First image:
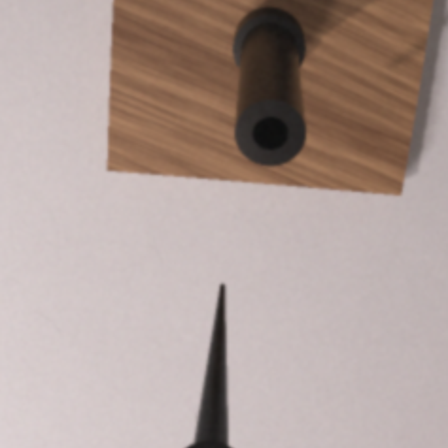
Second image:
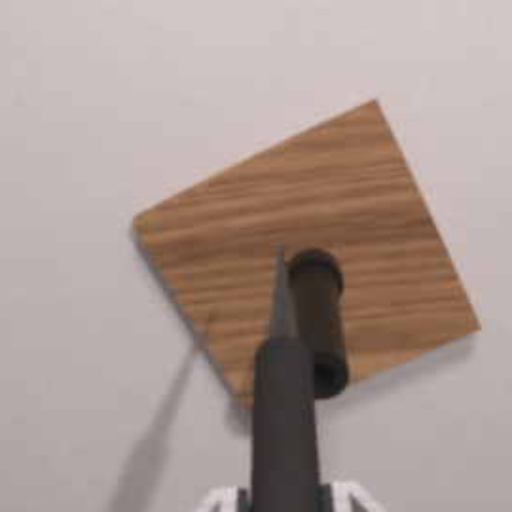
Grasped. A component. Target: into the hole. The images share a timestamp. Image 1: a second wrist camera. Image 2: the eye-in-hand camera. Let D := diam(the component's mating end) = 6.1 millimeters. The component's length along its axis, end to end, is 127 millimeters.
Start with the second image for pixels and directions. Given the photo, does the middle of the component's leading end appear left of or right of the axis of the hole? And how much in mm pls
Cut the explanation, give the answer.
Left, 7.5 mm

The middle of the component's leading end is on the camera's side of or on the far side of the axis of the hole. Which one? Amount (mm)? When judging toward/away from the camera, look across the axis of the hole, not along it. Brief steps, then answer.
The second image: leading end at [281, 247], hole at [321, 376]
The first image: leading end at [222, 286], hole at [270, 133]
Let g be the gap along the axis, d the offset away from the second image's camera, and s the offset to the right in the second image
s ≈ -7.5 mm
In the second image it looks -29.6 mm out along the axis: 0.48 g + 0.87 d + 0.03 s = -29.6
In the first image it looks 30.7 mm out along the axis: 0.37 g - 0.81 d - 0.46 s = 30.7
Solving: g = -0.1 mm, d = -33.7 mm
=> Camera's side, 33.7 mm
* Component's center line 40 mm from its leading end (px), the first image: [213, 408]
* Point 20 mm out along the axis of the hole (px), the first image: [271, 177]
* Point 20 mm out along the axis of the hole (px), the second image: [325, 419]
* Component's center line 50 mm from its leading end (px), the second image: [282, 349]
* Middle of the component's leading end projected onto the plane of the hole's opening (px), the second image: [281, 247]
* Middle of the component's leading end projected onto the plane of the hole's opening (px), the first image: [222, 285]
